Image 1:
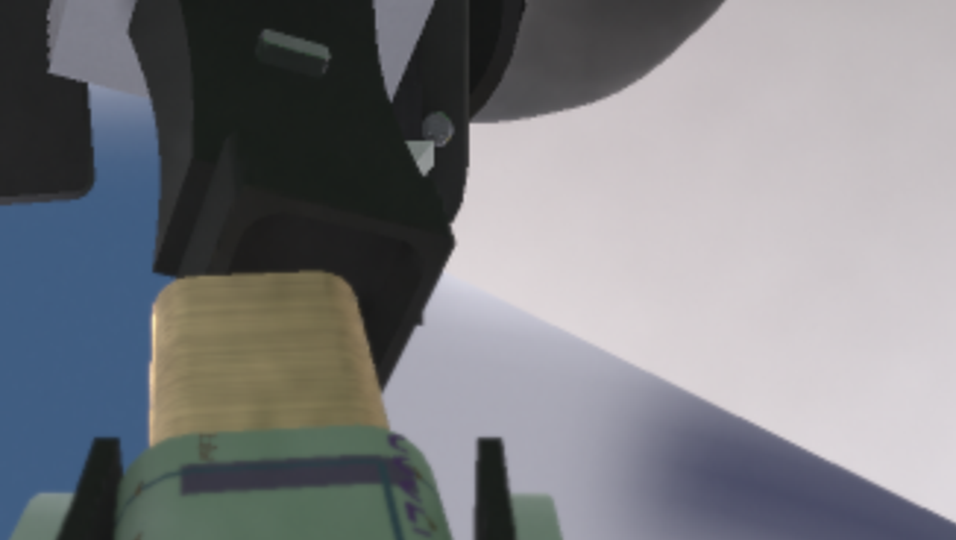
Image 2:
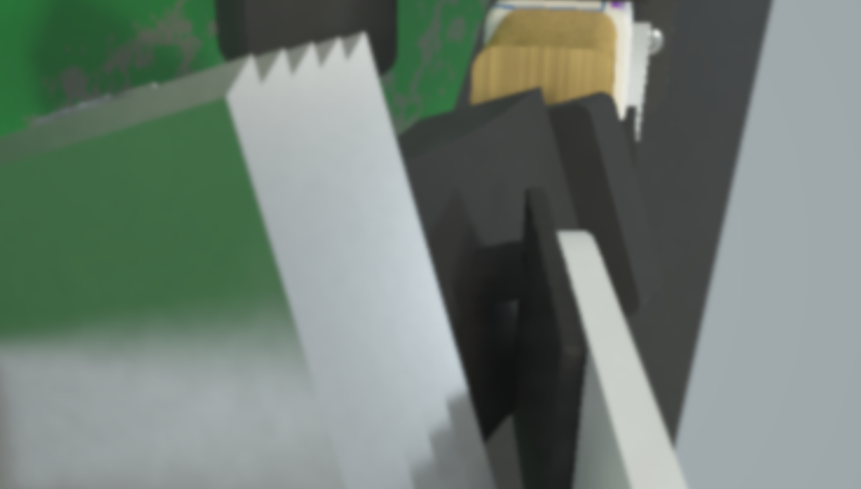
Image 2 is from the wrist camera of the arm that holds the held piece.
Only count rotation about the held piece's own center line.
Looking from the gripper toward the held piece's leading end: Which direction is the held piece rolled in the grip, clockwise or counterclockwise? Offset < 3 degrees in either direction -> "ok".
counterclockwise
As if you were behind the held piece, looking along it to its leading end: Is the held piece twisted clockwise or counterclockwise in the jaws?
counterclockwise
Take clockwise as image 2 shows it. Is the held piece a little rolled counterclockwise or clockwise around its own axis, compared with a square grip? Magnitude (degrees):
18 degrees counterclockwise
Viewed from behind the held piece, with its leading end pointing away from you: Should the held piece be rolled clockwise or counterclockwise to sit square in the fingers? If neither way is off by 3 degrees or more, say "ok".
clockwise
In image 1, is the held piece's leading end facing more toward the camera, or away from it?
toward
